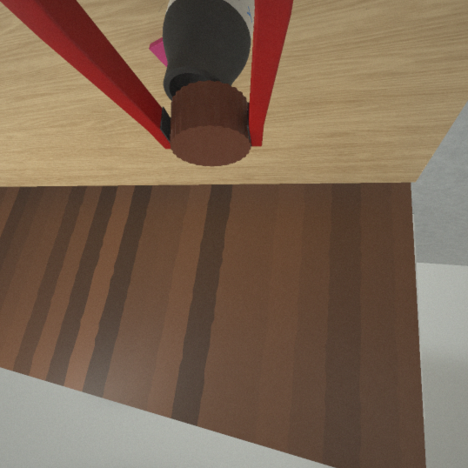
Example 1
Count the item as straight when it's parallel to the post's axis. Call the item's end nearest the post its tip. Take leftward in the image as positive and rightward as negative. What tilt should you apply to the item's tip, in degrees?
-10°
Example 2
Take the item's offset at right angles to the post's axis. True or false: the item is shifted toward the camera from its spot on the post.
True
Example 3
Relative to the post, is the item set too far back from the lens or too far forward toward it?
Too far forward toward the lens, 5.2 mm.
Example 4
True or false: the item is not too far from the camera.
True
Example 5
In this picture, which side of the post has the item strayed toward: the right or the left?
It has strayed toward the right.
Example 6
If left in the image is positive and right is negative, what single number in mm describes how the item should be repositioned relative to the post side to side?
+10.5 mm
